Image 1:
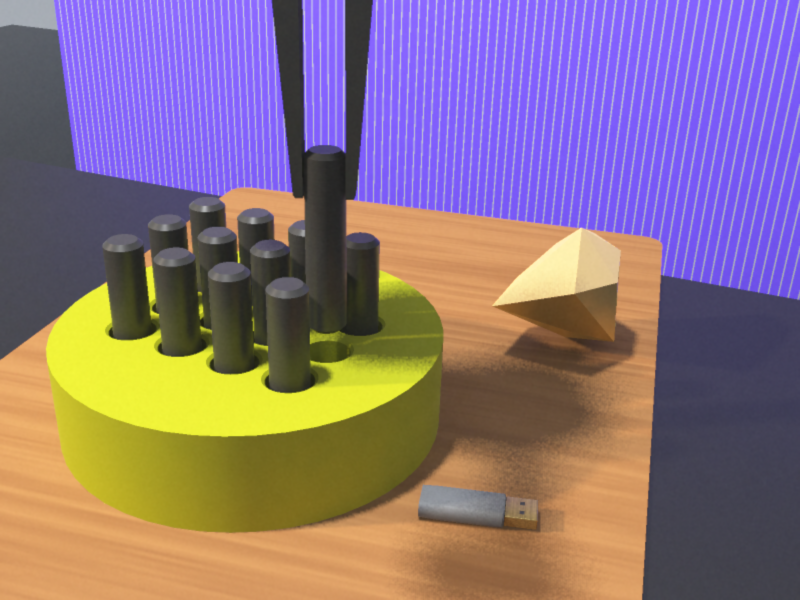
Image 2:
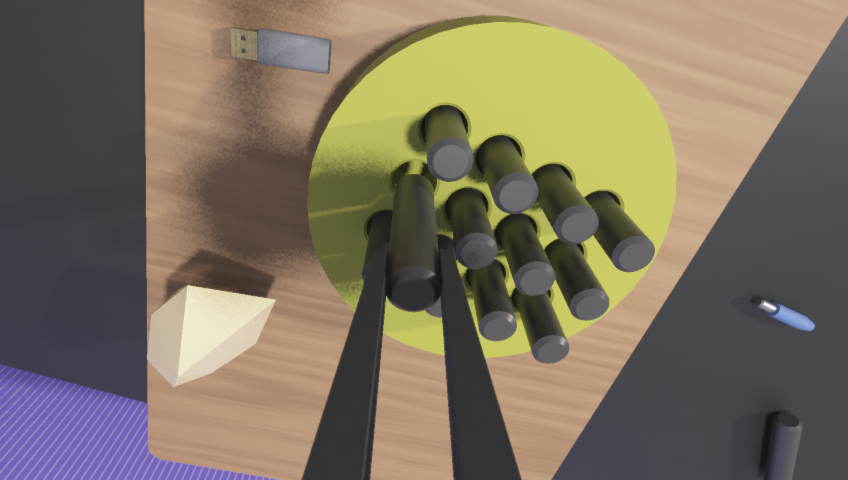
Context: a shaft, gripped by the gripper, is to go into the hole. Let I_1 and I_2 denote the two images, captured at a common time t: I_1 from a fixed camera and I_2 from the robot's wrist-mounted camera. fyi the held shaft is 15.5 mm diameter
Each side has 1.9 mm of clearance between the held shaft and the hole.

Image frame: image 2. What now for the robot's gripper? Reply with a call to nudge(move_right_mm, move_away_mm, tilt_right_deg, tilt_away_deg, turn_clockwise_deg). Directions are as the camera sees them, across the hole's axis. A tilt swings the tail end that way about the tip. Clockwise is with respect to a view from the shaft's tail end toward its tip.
nudge(0.1, 1.2, 0, -1, 0)
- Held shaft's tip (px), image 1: (326, 327)
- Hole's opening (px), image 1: (326, 349)
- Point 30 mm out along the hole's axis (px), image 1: (326, 281)
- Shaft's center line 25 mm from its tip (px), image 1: (326, 268)
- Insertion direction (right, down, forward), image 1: [-0.03, 0.89, 0.45]
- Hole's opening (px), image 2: (414, 183)
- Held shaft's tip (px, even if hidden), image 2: (414, 190)
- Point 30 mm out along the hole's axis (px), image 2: (414, 213)
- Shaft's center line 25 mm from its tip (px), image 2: (413, 217)
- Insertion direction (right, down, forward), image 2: [0.01, -0.48, 0.88]
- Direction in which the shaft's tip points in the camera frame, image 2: [0.00, -0.49, 0.87]
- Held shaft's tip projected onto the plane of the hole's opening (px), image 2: (414, 180)
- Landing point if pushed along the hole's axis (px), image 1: (326, 351)
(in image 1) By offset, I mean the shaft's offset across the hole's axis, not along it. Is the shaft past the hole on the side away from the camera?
No
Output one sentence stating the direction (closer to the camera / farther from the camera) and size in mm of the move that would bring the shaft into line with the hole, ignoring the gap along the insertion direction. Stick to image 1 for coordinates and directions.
Move it 1.2 mm farther from the camera.
